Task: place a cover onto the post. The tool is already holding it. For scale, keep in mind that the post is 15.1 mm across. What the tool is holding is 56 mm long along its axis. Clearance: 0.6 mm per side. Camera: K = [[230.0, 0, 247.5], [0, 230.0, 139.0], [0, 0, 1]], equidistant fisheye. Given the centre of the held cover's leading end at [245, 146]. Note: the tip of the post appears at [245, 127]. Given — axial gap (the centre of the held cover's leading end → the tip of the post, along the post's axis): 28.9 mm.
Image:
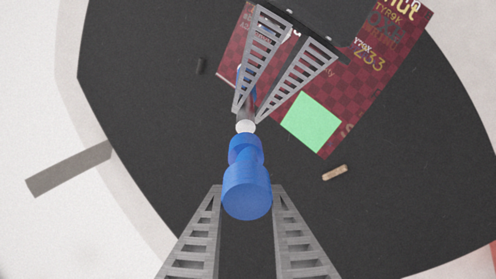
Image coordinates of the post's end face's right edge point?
[255, 127]
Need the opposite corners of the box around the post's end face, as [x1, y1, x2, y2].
[235, 119, 255, 135]
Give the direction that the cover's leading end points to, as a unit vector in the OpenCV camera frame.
[-0.02, -0.40, 0.91]
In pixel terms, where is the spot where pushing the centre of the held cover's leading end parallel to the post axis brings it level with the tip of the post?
[245, 123]
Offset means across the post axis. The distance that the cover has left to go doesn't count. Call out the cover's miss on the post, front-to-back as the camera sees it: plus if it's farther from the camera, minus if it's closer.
-4 mm
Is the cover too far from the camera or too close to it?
Too close to the camera, by 4 mm.
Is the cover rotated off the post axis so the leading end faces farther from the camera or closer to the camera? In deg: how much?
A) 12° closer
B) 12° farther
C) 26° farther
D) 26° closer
B
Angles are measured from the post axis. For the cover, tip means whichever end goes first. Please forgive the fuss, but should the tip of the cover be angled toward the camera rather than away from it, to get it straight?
Yes
